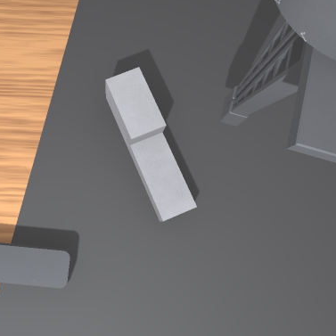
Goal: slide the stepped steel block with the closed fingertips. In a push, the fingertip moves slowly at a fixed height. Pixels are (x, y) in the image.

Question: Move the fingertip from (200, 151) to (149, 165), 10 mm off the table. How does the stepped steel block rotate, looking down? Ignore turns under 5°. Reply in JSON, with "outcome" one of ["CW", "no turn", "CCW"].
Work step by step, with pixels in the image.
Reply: In the image, it goes mostly left.
The center of mass is at (143, 135).
The push's line passes below the center of mass.
Pushing left, below the center of mass, turns it clockwise.
Answer: {"outcome": "CW"}
